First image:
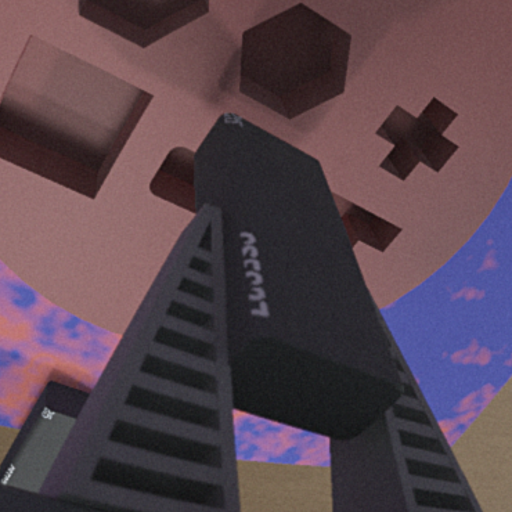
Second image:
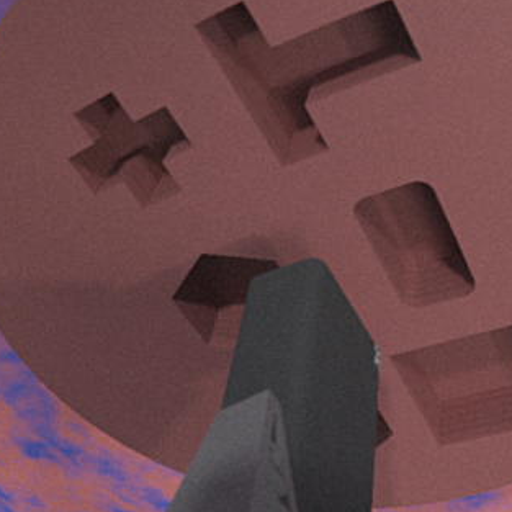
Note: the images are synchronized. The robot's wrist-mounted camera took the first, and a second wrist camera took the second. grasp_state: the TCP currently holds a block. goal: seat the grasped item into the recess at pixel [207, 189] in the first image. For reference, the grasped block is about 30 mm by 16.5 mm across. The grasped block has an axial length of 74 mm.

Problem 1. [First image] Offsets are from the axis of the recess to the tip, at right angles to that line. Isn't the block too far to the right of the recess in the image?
Yes

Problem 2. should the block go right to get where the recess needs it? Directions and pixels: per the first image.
no

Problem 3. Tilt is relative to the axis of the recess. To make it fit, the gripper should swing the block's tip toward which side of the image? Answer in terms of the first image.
Left

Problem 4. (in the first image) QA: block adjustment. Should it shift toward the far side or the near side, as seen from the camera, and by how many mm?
Far side, 14.5 mm

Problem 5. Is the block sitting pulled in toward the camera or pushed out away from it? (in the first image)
Pulled in toward the camera, 14.5 mm.
